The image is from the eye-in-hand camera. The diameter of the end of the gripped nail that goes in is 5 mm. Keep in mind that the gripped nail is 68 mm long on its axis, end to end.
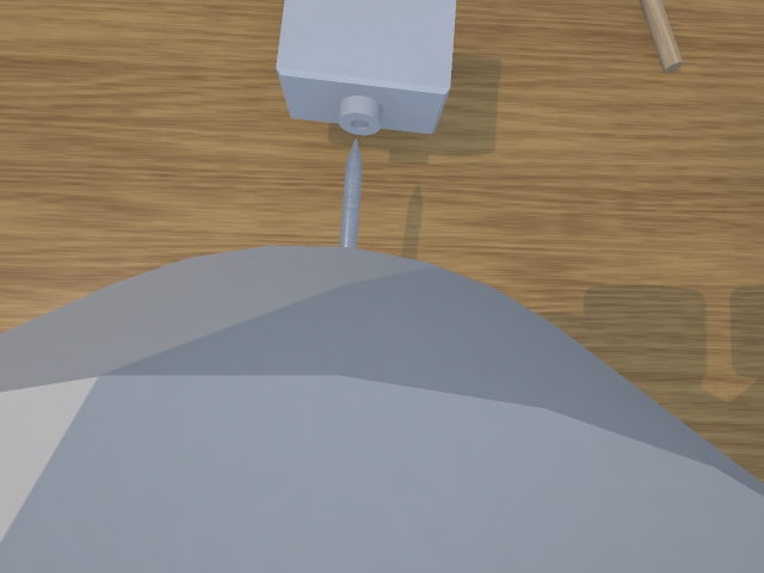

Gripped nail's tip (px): [356, 139]
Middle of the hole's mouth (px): [359, 124]
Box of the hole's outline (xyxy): [350, 119, 368, 129]
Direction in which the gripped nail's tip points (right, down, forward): [0.07, -1.00, 0.00]
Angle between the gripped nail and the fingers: 74.6°
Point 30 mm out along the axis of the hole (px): [350, 214]
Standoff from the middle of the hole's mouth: 9 mm
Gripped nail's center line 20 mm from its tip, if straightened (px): [349, 203]
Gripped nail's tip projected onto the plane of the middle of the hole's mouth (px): [358, 110]
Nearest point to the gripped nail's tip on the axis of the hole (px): [357, 152]

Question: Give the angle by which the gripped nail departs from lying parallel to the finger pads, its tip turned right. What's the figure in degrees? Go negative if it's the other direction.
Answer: -1.4

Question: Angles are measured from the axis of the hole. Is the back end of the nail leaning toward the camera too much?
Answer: No

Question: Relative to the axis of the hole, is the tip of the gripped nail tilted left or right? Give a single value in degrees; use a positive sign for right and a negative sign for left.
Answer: -1.5

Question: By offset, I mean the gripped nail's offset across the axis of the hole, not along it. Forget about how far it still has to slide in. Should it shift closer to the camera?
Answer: No
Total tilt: 7.1°
